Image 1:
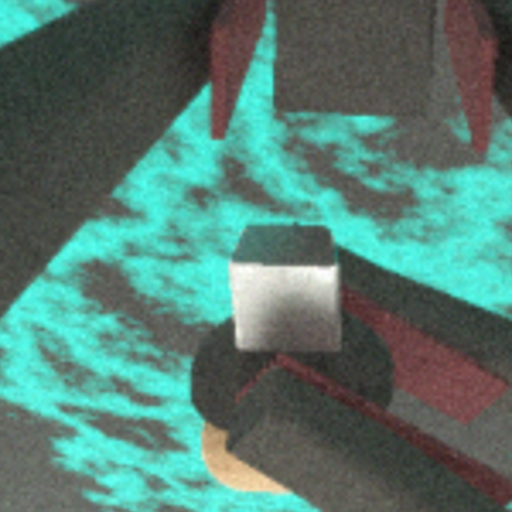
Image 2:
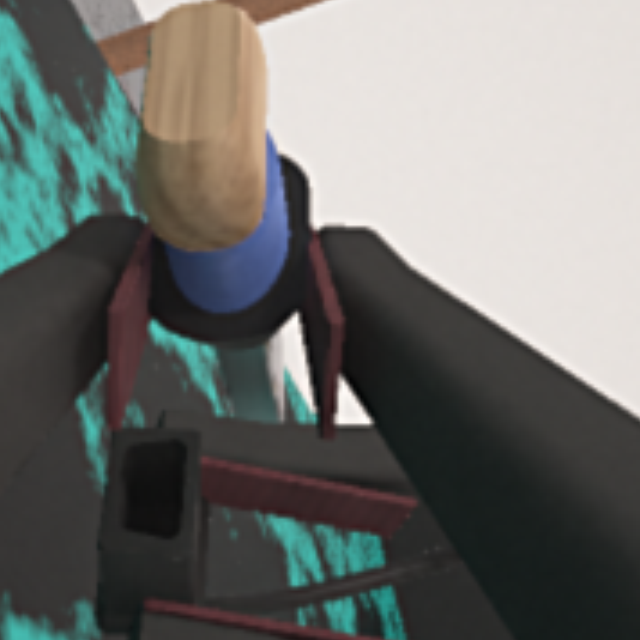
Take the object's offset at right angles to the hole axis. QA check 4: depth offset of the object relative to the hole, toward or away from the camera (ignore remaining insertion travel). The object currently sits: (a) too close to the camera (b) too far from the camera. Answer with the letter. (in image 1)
a
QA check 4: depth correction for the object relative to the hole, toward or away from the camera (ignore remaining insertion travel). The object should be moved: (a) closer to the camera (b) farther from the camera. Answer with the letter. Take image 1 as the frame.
b
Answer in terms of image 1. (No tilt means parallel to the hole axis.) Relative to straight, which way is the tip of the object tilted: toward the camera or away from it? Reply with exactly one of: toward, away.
toward
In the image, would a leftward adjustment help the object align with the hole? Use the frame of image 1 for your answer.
No
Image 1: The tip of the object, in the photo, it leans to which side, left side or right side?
left
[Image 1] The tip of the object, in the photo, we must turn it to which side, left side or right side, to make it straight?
right
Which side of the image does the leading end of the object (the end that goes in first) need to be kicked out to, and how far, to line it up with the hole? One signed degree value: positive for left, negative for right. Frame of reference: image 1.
-2°
